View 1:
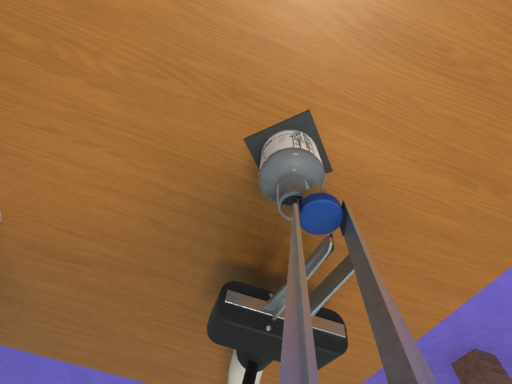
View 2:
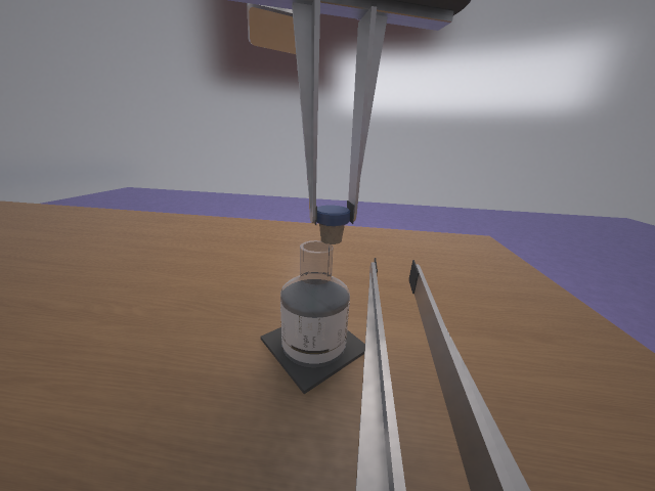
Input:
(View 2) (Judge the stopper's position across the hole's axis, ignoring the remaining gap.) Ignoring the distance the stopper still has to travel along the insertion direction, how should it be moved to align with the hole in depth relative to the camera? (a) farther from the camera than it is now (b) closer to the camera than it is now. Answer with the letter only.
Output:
b

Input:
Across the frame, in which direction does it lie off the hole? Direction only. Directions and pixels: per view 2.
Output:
right

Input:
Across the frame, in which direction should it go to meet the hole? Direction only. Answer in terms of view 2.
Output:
left
